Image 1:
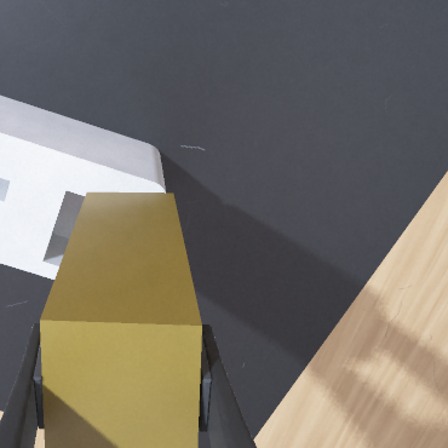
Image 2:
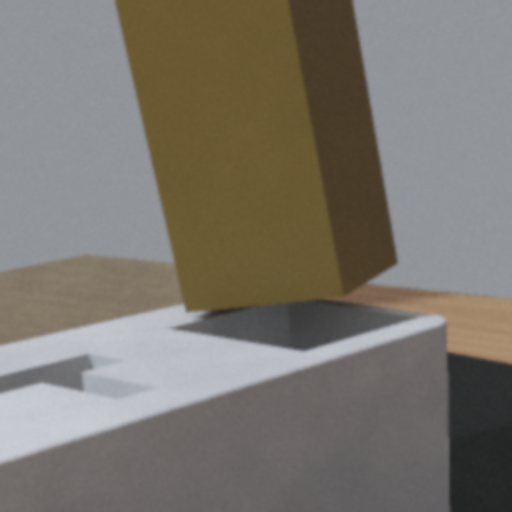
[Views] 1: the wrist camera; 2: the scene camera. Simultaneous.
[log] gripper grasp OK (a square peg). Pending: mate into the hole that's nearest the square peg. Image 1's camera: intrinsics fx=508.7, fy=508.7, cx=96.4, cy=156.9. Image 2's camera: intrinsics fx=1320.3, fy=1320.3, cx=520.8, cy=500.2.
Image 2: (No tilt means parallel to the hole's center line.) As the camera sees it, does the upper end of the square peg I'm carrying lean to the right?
No
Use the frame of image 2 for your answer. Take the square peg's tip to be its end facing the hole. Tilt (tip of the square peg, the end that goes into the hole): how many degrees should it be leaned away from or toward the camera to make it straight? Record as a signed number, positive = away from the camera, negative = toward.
2°
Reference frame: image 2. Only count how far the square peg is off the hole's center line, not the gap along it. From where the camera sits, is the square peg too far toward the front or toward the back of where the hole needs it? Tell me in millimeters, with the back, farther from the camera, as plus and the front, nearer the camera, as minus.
+17.6 mm
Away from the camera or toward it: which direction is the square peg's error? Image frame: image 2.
Away from the camera.
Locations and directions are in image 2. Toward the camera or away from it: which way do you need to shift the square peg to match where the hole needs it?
Toward
